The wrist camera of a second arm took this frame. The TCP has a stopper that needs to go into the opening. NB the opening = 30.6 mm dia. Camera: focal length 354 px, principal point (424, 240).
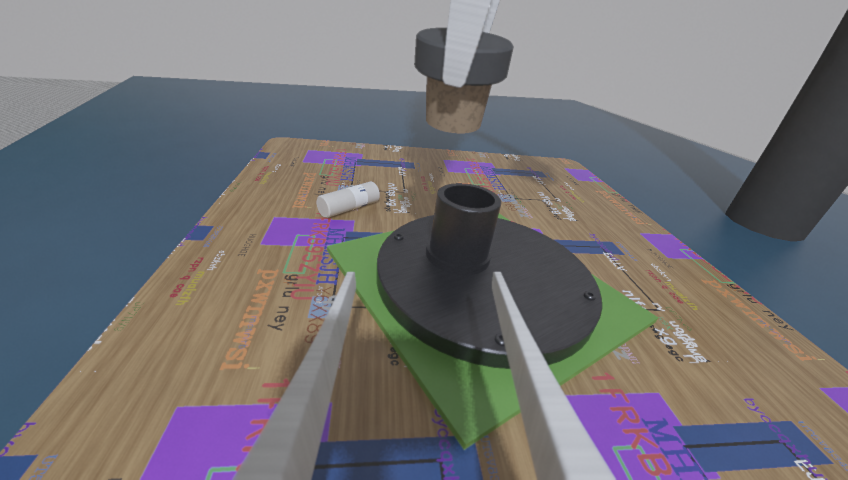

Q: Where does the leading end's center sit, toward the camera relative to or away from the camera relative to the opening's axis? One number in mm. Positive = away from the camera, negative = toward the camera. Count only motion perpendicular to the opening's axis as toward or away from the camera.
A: -12.4

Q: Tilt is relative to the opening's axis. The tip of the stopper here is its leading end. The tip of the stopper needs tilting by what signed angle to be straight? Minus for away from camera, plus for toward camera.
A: +8°

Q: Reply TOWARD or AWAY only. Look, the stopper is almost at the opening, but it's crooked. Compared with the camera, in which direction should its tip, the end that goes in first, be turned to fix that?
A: TOWARD

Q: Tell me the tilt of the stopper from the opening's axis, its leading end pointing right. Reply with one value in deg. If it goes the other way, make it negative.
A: 0

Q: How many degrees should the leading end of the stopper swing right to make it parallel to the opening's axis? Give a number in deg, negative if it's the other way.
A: 0

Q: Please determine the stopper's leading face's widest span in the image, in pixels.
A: 55

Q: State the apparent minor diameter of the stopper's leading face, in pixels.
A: 21

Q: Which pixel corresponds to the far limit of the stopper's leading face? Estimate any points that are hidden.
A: (455, 111)

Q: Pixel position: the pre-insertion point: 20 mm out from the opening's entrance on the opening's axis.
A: (475, 163)

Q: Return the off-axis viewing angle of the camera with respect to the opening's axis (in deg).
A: 66

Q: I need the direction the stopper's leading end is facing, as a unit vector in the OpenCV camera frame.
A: [-0.08, 0.76, 0.65]

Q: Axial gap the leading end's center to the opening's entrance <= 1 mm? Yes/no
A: No

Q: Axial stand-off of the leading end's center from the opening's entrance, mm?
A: 43.9 mm

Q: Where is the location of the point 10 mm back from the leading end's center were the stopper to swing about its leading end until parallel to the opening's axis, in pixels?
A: (456, 100)

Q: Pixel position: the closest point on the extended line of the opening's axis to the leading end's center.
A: (484, 120)

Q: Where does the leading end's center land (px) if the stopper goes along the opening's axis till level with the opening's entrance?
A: (441, 200)
